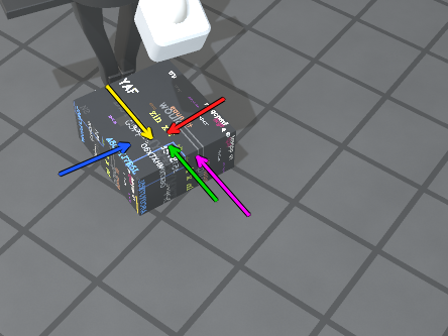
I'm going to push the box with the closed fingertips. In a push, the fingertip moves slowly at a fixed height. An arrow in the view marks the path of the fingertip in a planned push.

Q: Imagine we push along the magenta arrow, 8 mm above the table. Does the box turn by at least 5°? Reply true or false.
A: true
